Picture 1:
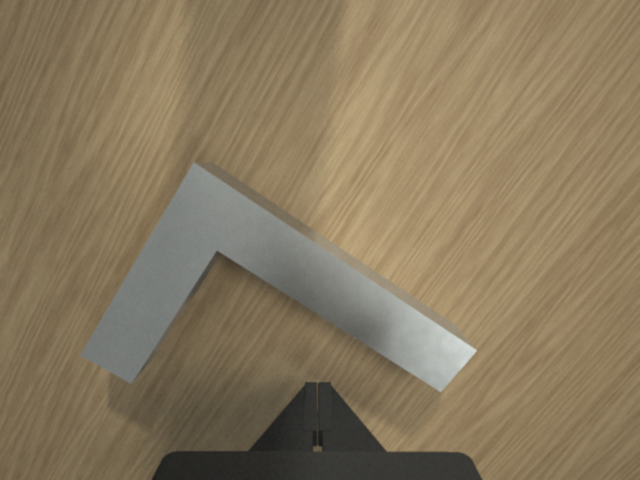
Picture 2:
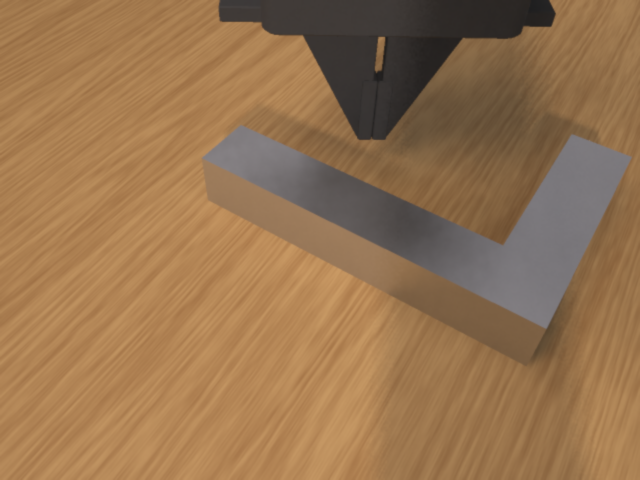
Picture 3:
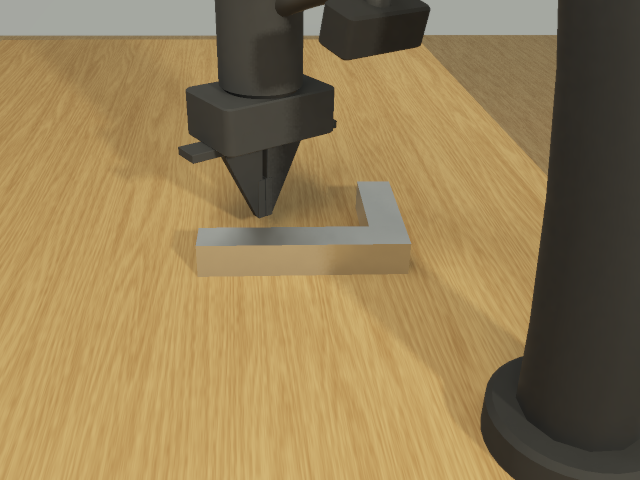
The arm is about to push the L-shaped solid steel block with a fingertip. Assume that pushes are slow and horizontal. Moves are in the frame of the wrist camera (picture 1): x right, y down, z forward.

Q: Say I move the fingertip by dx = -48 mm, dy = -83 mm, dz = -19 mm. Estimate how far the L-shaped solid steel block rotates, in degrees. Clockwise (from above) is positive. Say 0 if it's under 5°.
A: 10
